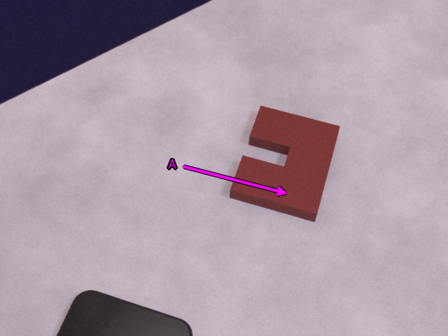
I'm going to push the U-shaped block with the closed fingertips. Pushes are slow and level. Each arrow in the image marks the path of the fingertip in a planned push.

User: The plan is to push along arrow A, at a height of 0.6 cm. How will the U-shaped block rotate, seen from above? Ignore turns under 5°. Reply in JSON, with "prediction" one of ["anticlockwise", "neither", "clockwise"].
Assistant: {"prediction": "anticlockwise"}
